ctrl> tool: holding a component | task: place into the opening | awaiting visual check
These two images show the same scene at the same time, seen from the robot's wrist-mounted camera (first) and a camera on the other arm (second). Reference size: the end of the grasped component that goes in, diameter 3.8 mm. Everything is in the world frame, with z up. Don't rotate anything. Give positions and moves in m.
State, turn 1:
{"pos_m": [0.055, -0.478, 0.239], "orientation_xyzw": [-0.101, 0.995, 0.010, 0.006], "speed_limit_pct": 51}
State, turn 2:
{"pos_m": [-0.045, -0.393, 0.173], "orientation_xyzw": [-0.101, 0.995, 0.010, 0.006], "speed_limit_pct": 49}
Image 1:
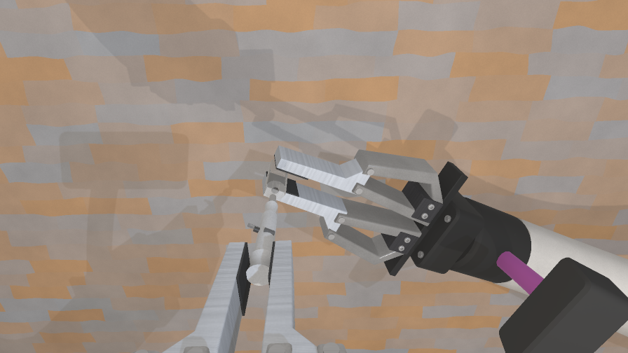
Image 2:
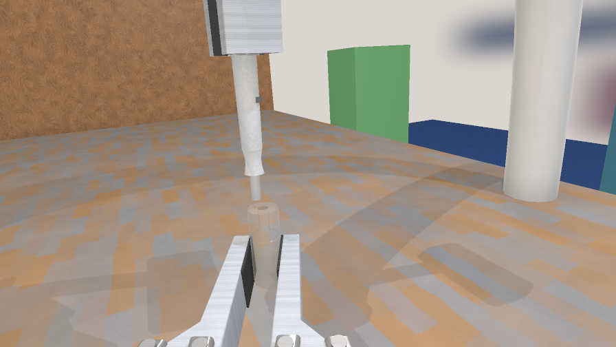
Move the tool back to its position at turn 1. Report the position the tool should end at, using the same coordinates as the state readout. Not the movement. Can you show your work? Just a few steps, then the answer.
Now at [-0.045, -0.393, 0.173]
Move by [0.100, -0.085, 0.066]
x: -0.045 + 0.100 = 0.055
y: -0.393 - 0.085 = -0.478
z: 0.173 + 0.066 = 0.239
Answer: [0.055, -0.478, 0.239]
